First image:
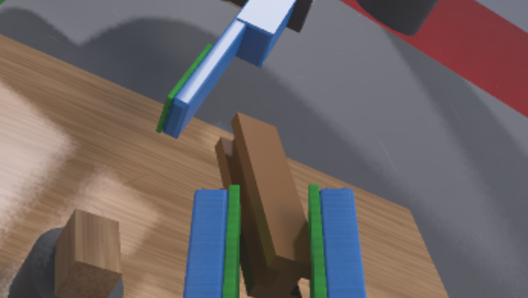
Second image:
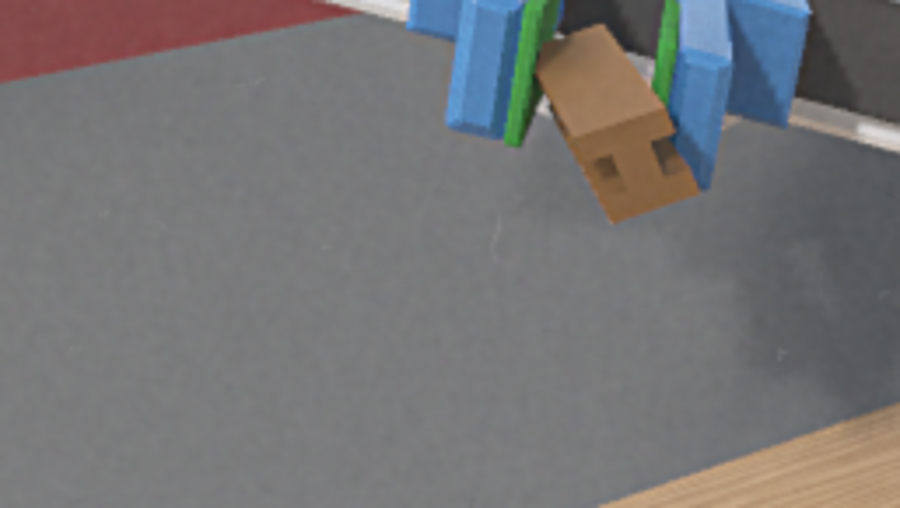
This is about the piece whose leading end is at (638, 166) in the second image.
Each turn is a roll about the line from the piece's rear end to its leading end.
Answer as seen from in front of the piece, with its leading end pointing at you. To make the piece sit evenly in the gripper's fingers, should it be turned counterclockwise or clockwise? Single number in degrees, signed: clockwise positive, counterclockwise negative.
32
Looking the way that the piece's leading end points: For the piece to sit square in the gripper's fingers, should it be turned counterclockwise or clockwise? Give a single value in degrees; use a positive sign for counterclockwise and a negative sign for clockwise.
32
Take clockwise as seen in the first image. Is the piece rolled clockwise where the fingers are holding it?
yes
